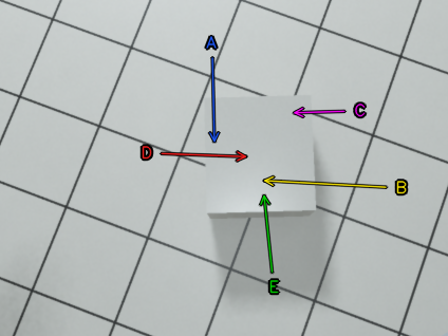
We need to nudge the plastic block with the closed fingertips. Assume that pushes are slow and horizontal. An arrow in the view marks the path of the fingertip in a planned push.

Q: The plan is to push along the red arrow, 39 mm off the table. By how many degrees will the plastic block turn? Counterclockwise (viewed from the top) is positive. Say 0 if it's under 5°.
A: 0
